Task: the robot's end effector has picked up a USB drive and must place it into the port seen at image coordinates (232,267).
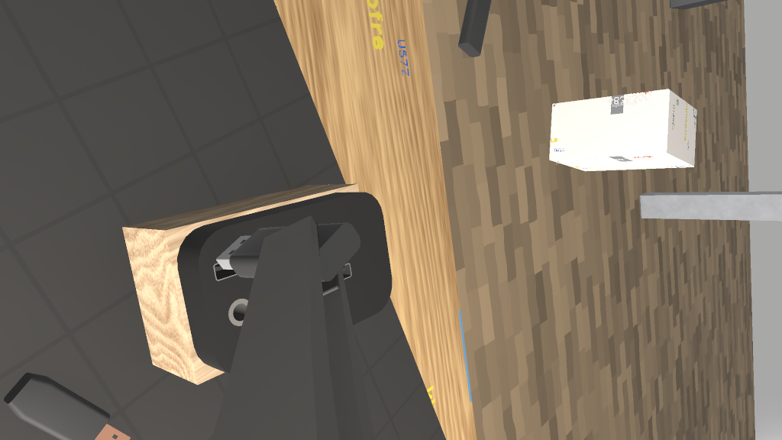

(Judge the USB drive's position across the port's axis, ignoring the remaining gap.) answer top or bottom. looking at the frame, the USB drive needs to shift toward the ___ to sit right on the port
bottom
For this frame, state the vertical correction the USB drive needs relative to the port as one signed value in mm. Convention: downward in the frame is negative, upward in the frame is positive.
-5 mm
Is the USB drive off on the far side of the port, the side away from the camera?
No
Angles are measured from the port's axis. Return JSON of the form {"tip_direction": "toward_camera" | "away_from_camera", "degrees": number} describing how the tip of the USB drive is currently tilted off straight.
{"tip_direction": "away_from_camera", "degrees": 1.6}
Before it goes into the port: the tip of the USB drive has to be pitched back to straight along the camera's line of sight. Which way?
Toward the lens
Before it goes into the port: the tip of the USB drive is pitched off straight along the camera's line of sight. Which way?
Away from the lens
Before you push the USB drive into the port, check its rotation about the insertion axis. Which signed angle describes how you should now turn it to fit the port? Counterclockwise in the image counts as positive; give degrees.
-25.3°
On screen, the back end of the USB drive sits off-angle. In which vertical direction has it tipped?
Up
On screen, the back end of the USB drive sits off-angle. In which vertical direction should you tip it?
Down
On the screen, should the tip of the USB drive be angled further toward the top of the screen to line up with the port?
Yes
